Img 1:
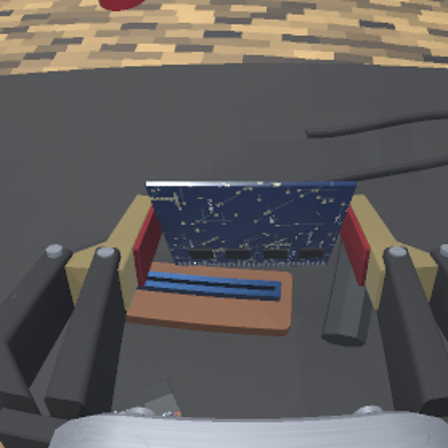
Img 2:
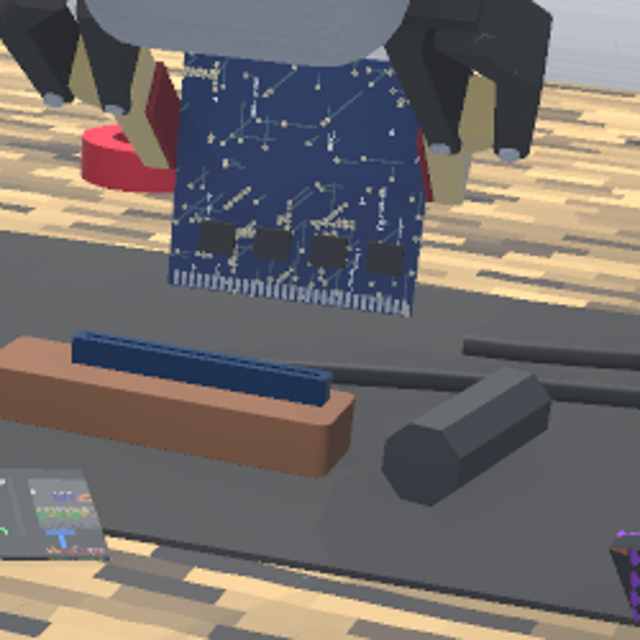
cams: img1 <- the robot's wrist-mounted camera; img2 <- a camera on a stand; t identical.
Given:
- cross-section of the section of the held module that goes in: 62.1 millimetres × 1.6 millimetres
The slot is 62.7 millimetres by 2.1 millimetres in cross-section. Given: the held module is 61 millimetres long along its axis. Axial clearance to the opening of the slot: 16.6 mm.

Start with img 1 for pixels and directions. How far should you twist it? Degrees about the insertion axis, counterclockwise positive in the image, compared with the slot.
-4.0

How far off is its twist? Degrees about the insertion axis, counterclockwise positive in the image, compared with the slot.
+4.0

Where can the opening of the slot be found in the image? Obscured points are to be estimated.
[204, 283]

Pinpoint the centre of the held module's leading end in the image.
[251, 264]

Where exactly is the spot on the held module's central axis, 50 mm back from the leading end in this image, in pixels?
[251, 203]

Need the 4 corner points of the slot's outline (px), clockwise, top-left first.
[137, 274], [274, 286], [274, 290], [136, 279]

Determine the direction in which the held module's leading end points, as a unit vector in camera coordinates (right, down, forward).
[0.01, 0.58, 0.81]

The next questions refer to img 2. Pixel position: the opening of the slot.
[200, 354]

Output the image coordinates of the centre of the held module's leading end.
[288, 299]

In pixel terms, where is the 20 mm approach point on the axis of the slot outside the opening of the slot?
[207, 278]

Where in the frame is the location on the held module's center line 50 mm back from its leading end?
[307, 99]

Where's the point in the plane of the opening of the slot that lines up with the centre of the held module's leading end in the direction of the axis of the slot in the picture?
[281, 363]

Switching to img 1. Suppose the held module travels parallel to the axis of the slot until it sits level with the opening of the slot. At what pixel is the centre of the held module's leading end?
[250, 278]
